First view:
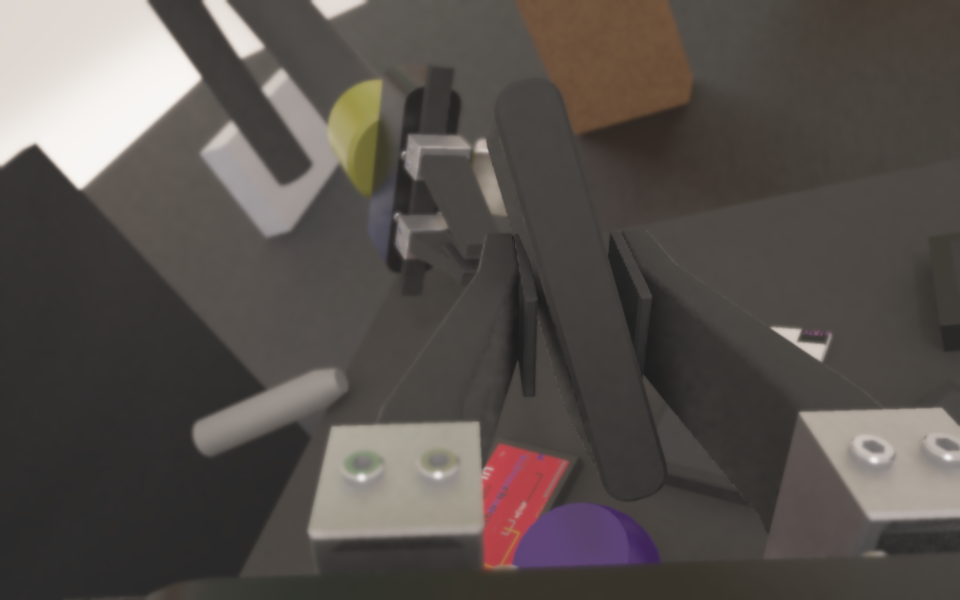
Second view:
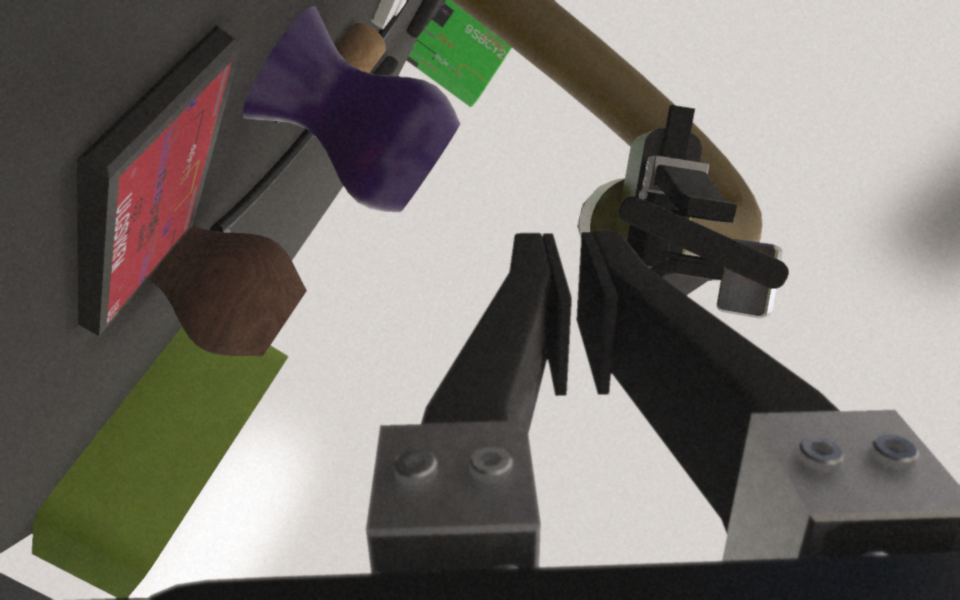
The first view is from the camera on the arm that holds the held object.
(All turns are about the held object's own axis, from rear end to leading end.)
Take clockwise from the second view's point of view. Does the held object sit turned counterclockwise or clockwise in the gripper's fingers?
Clockwise
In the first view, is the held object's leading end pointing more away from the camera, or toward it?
Away
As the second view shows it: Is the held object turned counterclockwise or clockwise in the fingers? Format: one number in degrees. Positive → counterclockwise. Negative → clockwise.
-16
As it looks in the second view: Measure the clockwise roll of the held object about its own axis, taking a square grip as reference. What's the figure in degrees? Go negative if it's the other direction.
16
